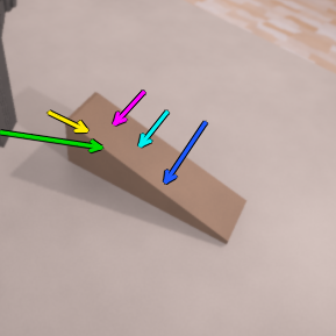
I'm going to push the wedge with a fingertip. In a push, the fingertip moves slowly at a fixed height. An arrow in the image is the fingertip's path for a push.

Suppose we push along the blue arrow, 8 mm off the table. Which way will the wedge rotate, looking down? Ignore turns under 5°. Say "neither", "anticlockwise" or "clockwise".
clockwise
